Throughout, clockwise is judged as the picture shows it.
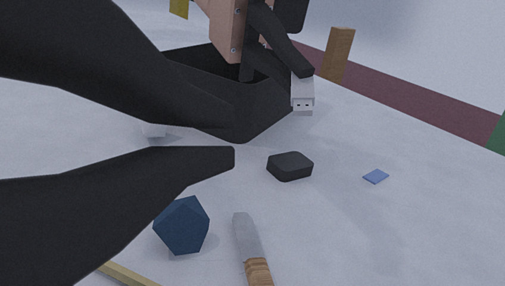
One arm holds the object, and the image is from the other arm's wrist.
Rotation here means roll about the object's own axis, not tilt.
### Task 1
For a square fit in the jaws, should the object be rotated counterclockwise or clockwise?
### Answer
clockwise
